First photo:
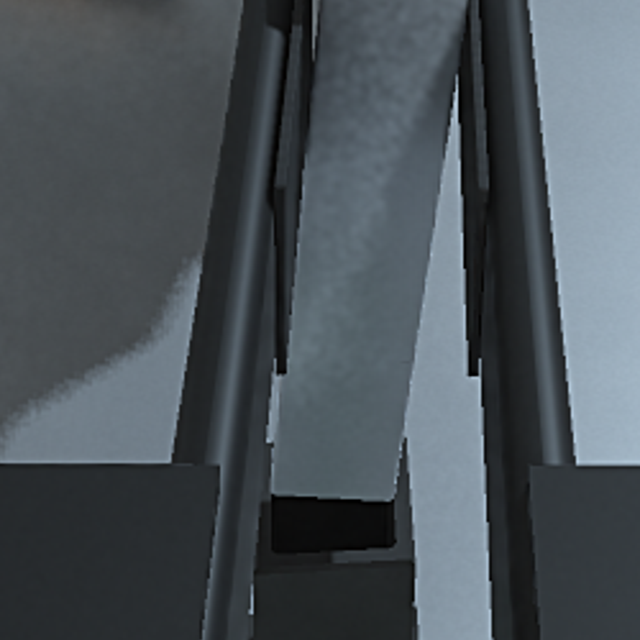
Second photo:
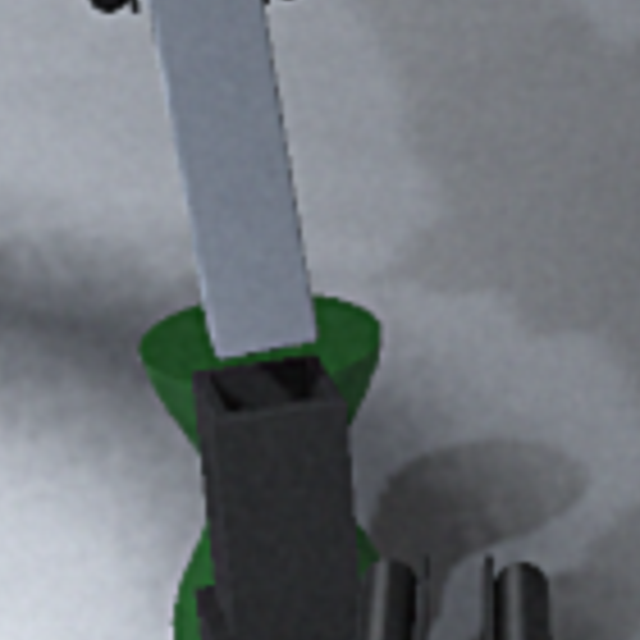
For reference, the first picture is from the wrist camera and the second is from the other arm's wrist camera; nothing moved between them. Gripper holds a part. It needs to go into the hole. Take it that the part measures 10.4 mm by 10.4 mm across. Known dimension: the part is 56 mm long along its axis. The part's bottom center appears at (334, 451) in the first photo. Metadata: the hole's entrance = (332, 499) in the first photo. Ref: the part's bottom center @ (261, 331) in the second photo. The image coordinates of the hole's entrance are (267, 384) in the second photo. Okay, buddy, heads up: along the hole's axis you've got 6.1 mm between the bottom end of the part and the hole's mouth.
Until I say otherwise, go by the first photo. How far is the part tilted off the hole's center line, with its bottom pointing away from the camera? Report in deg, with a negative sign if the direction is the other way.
-2

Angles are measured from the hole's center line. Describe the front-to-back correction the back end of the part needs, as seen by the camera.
Leaning toward the camera

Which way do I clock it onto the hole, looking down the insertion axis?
Counterclockwise

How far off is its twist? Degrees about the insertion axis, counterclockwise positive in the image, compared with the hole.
-4

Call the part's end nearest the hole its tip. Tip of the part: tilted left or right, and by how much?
Left by 4°
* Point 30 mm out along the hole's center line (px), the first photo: (337, 246)
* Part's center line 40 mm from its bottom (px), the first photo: (381, 78)
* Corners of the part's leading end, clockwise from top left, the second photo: (206, 321), (303, 302), (319, 342), (217, 361)
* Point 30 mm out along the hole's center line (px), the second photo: (241, 108)
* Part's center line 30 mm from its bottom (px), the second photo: (213, 54)
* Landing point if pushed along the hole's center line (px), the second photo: (266, 384)
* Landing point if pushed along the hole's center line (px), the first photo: (333, 499)
